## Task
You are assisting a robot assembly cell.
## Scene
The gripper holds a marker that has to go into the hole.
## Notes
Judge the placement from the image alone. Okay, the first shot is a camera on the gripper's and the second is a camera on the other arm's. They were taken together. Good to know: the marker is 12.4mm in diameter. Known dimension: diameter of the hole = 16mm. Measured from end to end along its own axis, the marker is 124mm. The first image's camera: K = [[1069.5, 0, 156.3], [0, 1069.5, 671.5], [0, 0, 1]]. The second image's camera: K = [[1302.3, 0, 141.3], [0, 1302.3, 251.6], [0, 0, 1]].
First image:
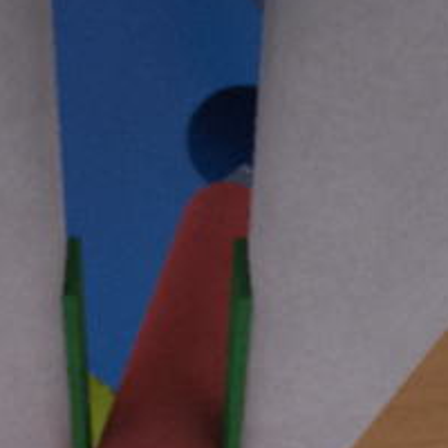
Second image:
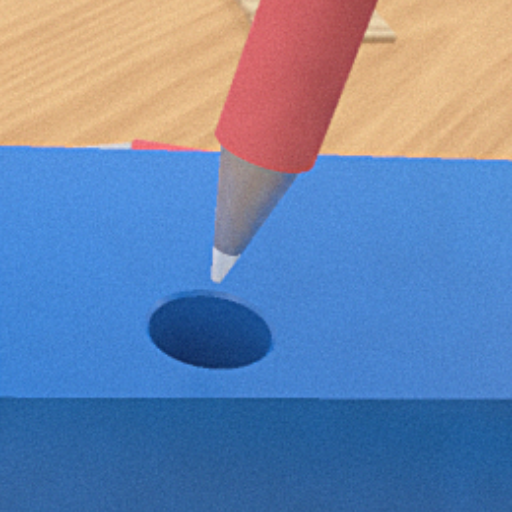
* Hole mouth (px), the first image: [240, 142]
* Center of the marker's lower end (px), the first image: [245, 169]
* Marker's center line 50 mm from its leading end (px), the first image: [188, 355]
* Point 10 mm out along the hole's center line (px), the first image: [243, 178]
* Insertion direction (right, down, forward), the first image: [0.00, -0.81, 0.59]
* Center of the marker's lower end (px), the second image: [216, 279]
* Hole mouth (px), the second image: [210, 327]
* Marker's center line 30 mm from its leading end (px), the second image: [296, 60]
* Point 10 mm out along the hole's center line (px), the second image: [219, 262]
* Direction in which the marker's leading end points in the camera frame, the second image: [-0.28, 0.84, 0.46]
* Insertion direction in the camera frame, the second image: [-0.09, 0.84, 0.54]
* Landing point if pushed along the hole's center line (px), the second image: [209, 329]
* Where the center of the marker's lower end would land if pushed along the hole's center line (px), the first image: [242, 141]
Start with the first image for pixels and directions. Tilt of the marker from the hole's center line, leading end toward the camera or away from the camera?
Away
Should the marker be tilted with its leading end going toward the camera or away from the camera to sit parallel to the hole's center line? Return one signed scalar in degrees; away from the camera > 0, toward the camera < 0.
-7
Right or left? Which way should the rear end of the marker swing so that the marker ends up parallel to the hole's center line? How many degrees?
Right, 9°
